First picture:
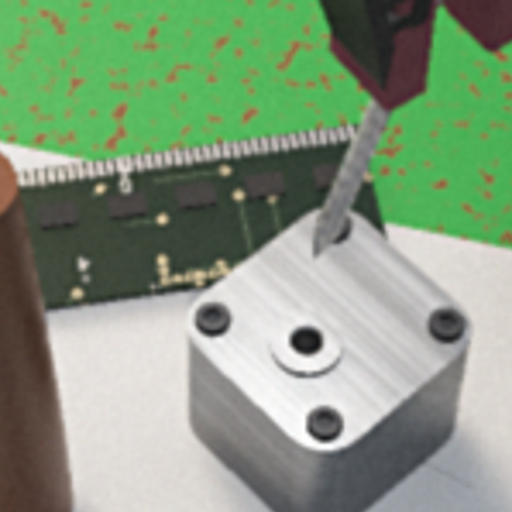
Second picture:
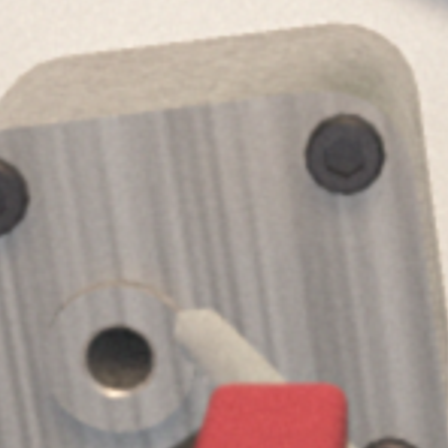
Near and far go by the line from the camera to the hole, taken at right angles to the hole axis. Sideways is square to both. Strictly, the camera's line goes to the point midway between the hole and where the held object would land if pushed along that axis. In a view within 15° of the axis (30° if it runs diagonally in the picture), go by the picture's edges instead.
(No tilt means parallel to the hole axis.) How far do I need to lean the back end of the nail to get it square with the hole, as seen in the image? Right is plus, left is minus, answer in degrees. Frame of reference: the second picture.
-18°
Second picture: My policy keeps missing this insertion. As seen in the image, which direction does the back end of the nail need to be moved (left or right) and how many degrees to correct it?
Left, 18 degrees
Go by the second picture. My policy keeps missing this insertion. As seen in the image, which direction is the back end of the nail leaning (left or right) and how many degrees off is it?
Right, 18 degrees
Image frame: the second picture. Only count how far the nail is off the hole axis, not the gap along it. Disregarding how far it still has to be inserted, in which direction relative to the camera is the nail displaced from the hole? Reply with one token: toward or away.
toward
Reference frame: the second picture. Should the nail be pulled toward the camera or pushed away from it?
pushed
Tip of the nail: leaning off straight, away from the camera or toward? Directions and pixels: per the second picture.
Away
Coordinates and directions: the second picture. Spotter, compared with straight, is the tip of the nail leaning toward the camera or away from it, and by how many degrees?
Away from the camera, 8°
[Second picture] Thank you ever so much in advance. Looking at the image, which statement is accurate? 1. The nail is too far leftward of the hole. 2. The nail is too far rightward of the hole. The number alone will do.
2
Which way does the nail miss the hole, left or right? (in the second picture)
right
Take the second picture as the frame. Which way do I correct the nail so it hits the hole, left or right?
left
